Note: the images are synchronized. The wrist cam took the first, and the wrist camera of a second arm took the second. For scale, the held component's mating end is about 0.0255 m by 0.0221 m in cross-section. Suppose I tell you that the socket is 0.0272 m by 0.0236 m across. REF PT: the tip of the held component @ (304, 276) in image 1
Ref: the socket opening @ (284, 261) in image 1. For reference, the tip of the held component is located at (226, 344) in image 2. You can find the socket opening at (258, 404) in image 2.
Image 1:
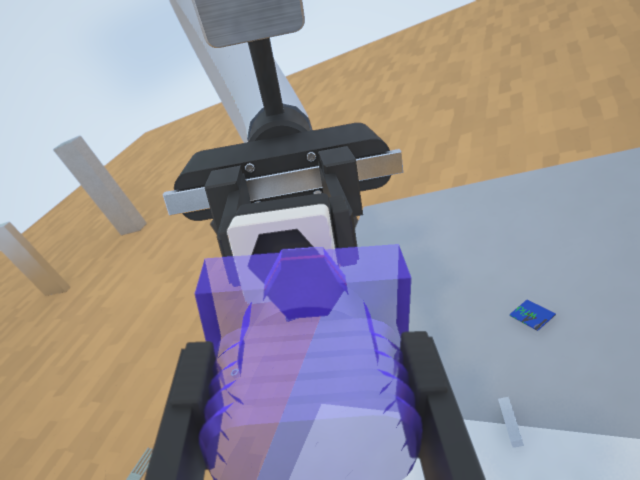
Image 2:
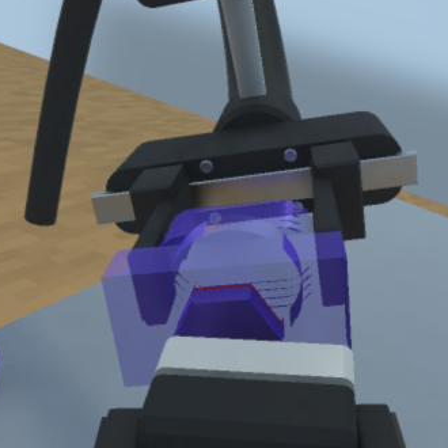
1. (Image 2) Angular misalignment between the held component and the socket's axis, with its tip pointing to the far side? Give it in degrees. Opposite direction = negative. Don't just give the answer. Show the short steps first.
Tip at (226, 344)
50 mm back along its center line: (239, 259)
If it were straight, that would be at (250, 240)
The difference has a component of 19.4 px to the far side
At about 3.04 px/mm, that's 19.4 / 3.04 = 6.4 mm
Its rear end leans asin(6.4 / 50) = 7° that way, so its tip points to the near side
Answer: -7
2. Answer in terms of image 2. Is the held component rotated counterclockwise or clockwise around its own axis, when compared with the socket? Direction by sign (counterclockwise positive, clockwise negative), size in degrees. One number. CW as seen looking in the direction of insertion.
-6
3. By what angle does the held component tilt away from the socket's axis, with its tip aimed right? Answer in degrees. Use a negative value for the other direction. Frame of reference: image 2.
2
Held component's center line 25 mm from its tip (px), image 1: (307, 328)
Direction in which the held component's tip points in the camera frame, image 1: [-0.04, -0.51, 0.86]
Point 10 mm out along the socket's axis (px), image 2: (262, 372)
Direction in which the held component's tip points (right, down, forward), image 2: [-0.06, 0.40, -0.91]
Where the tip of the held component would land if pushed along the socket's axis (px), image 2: (215, 393)
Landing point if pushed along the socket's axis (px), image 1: (307, 253)
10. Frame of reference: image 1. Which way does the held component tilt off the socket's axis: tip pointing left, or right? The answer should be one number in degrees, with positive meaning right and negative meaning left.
-6
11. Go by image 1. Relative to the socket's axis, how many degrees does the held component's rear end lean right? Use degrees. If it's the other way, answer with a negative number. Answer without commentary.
6
